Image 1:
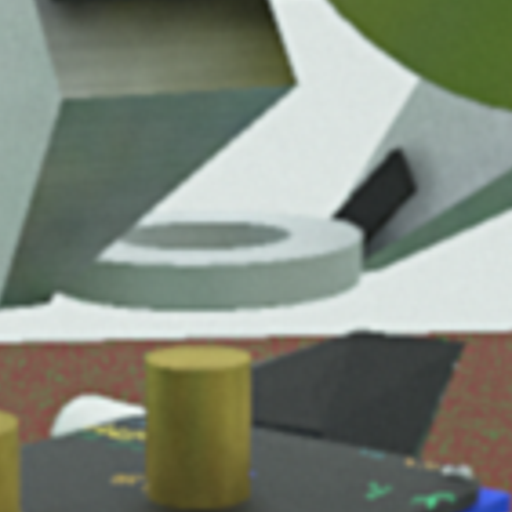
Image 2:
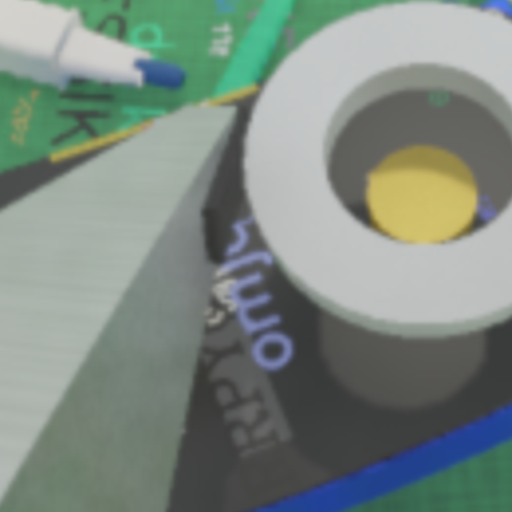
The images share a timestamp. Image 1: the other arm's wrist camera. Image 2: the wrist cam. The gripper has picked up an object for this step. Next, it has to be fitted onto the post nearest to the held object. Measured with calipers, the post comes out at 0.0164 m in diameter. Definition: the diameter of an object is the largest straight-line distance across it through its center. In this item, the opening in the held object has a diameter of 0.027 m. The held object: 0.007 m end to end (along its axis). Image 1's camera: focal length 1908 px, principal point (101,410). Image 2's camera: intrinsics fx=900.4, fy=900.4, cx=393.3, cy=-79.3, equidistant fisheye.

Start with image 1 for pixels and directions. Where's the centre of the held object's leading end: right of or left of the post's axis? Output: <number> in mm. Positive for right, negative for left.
+0.8
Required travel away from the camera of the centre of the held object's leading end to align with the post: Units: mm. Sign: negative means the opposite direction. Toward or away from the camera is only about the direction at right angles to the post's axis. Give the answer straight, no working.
+1.9
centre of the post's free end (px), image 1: (198,357)
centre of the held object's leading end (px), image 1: (203,280)
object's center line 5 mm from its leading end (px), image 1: (203,247)
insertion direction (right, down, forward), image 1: [0.01, 0.97, 0.24]
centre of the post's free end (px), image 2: (422,193)
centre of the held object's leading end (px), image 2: (424,171)
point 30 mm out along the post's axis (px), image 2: (429,95)
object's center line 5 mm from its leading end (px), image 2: (425,155)
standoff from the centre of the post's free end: 12.5 mm
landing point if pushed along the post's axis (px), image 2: (422,206)
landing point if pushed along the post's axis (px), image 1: (203,360)
